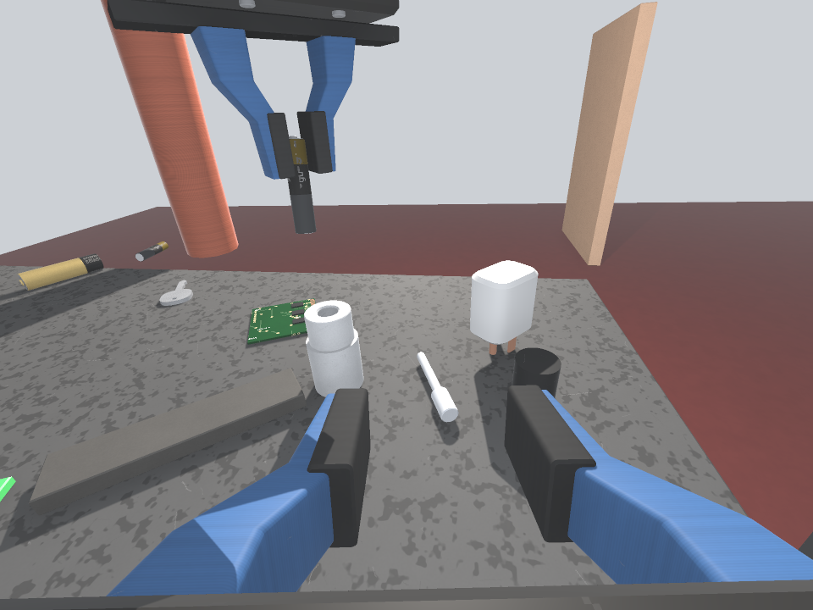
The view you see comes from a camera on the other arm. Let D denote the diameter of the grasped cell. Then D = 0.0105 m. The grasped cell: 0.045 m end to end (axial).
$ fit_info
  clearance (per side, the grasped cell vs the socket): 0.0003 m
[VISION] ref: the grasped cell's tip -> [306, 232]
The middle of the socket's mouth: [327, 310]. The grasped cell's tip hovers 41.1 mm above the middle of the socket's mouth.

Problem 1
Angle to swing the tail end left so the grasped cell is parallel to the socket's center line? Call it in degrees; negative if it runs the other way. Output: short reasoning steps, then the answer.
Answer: Bottom at [306, 232]
30 mm back along its center line: [297, 170]
If it were straight, that would be at [294, 171]
The difference has a component of 2.7 px right
At about 2.15 px/mm, that's 2.7 / 2.15 = 1.3 mm
Its tail end leans asin(1.3 / 30) = 2° that way, so its bottom points left
=> +2
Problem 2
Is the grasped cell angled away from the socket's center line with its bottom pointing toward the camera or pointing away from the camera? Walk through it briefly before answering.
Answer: If it were straight, the grasped cell would be seen about 74° from end-on
It's seen about 82° from end-on
Its tail end leans 82 - 74 = 8° away from the camera, so its bottom points toward the camera
=> toward
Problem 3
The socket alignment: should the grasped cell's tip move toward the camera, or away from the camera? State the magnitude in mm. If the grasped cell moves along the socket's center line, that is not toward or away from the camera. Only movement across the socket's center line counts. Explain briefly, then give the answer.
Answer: Bottom at [306, 232], socket at [327, 310]
Gap along the axis ≈ 41.1 mm
Pushed straight in, it lands at [318, 302]
Its miss has a component of 9.4 px away from the camera
Scale that way ≈ 0.82 px/mm
Offset = 9.4 / 0.82 = 11.5 mm
=> toward, 11.5 mm
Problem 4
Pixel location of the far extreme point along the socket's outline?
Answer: [326, 306]
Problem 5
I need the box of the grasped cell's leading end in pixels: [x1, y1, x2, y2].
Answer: [296, 230, 316, 234]
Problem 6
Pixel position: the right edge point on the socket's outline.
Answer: [337, 309]
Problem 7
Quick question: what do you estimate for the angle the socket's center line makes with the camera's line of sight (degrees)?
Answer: 62 deg
